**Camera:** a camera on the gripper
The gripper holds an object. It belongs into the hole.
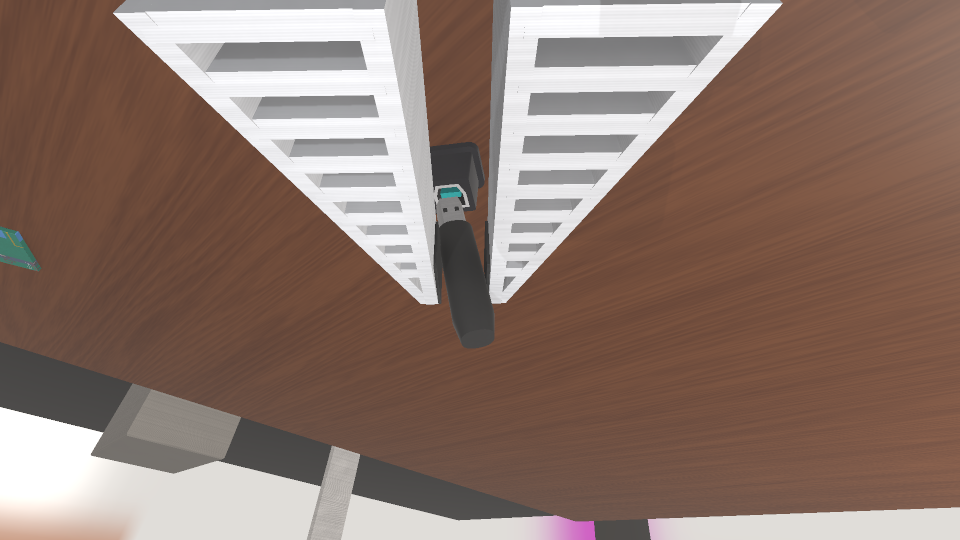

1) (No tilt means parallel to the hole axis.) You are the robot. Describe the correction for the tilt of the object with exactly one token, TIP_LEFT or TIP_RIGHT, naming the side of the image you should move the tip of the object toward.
TIP_RIGHT
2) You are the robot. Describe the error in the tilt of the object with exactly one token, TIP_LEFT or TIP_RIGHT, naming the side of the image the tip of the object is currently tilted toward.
TIP_LEFT
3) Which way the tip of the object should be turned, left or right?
It should be turned to the right.
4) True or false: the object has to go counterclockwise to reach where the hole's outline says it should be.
True.
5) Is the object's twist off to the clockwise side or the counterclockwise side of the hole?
clockwise
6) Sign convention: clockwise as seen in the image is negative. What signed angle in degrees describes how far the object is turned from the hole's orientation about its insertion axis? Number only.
-11
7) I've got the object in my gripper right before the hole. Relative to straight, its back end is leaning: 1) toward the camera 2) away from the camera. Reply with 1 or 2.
1
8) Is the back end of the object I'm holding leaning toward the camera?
Yes.
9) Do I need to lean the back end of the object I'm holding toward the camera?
No.
